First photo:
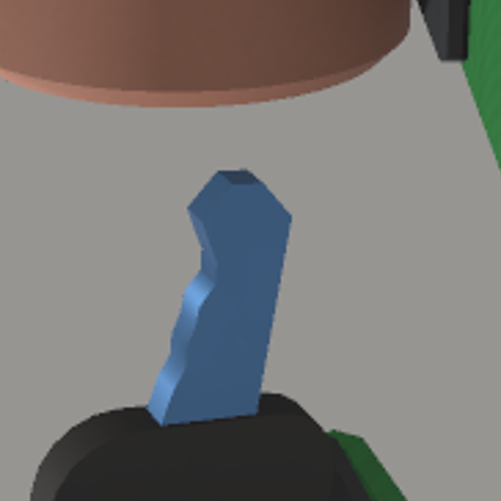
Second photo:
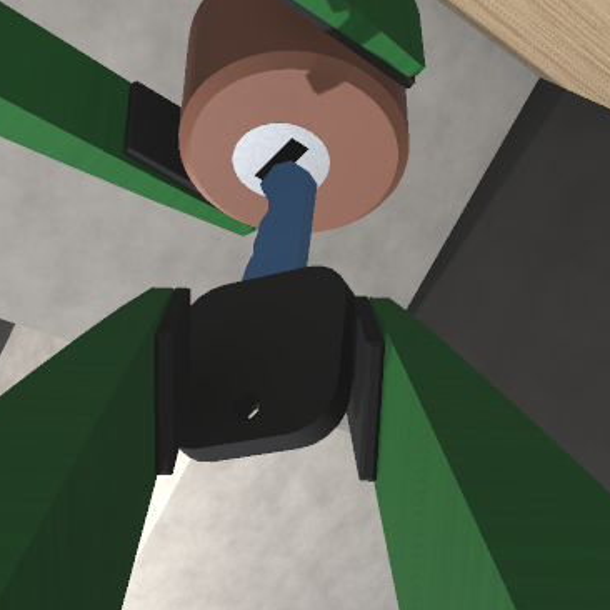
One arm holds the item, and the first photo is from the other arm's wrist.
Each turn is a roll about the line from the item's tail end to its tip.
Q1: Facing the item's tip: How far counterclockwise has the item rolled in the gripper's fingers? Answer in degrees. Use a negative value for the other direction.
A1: -29
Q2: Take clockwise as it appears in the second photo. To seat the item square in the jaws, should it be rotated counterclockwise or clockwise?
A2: Clockwise
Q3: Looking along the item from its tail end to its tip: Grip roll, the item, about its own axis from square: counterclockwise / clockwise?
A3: Counterclockwise
